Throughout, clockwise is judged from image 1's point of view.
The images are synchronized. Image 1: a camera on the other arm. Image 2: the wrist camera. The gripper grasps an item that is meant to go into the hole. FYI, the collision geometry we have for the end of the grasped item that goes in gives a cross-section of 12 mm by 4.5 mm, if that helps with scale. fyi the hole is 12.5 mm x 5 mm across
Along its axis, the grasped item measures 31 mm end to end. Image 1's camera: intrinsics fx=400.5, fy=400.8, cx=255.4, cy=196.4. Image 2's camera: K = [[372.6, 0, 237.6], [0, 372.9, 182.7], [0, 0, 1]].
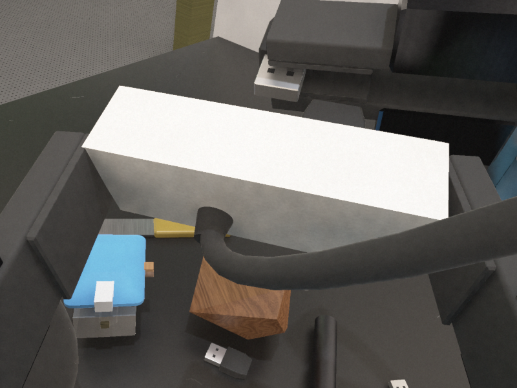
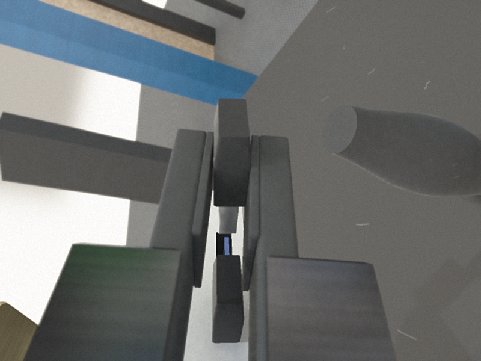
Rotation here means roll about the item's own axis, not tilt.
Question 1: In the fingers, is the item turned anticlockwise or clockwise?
Clockwise
